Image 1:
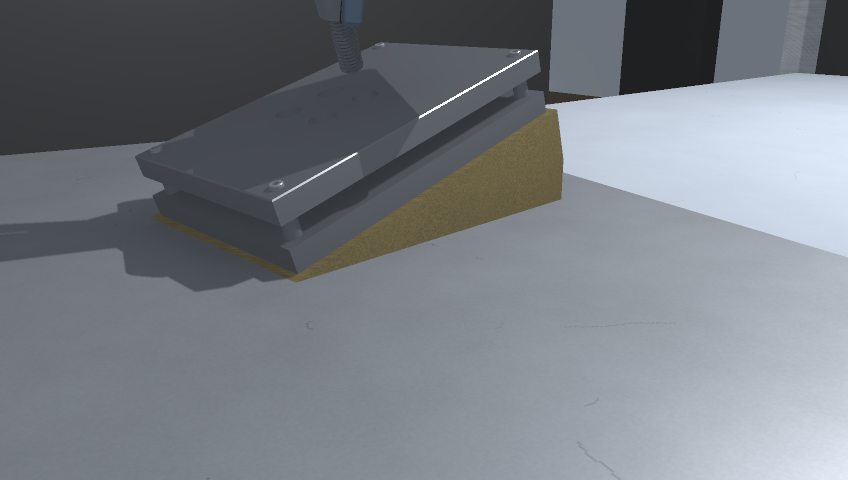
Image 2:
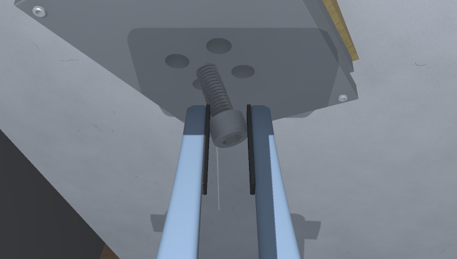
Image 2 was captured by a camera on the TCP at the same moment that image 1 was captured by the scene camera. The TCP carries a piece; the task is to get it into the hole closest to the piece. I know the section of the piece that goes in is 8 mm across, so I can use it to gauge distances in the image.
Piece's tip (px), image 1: (352, 66)
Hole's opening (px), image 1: (365, 96)
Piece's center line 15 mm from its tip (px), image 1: (342, 26)
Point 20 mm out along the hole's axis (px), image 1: (349, 36)
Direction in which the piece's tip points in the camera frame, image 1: [0.12, 0.66, 0.74]
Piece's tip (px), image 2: (206, 69)
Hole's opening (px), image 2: (218, 46)
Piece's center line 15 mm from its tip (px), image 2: (219, 104)
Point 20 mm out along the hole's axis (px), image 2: (218, 93)
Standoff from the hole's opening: 9.4 mm
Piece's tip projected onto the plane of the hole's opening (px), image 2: (206, 48)
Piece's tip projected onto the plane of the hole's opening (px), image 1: (359, 93)

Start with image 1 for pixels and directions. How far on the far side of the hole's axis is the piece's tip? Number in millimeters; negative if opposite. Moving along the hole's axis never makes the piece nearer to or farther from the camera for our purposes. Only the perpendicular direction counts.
+4.3

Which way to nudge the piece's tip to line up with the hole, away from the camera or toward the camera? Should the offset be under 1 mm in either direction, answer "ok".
Toward

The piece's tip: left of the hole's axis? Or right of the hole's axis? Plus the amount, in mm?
Left, 1.7 mm

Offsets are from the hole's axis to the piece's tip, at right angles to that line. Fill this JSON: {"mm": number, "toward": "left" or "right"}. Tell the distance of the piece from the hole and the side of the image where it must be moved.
{"mm": 1.7, "toward": "right"}

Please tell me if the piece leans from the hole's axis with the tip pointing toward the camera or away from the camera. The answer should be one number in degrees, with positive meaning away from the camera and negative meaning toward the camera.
+18.8
